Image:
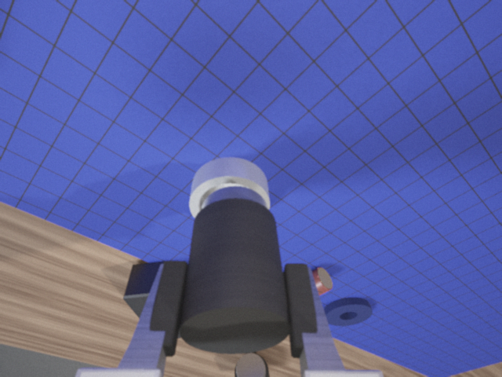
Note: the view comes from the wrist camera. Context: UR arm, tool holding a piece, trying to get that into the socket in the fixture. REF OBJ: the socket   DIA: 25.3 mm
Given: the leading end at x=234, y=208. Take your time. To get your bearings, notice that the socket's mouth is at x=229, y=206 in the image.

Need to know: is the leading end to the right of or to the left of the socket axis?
right
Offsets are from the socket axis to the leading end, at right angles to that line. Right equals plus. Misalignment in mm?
2 mm
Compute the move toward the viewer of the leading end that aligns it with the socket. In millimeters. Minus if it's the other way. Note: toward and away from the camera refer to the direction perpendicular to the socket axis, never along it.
-9
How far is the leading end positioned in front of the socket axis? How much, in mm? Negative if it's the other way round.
9
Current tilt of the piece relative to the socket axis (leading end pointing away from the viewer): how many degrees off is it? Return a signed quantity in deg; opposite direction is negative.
0
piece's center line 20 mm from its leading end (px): x=235, y=252
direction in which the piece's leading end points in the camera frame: [-0.04, -0.67, 0.74]
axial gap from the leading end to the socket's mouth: 10 mm
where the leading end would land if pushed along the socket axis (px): x=234, y=191
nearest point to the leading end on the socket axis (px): x=229, y=224
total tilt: 0°
